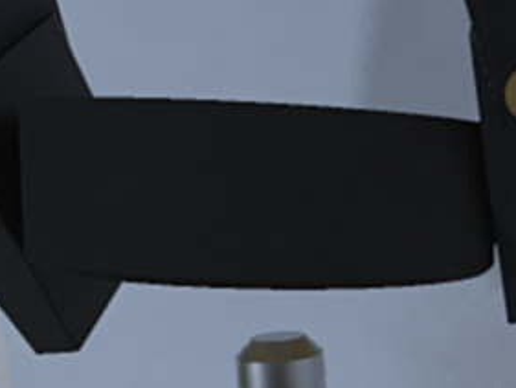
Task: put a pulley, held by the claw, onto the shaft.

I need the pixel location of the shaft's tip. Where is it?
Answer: (278, 336)

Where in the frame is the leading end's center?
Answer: (272, 260)

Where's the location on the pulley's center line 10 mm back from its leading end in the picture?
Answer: (272, 161)

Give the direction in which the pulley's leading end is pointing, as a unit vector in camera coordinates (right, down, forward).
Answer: [-0.04, 0.99, 0.16]

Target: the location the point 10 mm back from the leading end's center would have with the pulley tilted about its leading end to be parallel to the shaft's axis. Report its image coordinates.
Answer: (264, 161)

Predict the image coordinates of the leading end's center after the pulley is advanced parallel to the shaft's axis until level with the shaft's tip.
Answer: (277, 336)

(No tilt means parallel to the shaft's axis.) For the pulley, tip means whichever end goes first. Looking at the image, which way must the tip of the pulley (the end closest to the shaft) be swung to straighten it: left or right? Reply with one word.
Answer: right

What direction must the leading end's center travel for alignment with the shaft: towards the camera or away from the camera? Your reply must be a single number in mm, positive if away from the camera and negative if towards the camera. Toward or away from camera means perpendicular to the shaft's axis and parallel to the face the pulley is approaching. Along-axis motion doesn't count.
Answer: 0

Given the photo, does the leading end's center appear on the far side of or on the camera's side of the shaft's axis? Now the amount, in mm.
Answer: 0 mm

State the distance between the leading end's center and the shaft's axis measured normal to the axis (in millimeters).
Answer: 0 mm
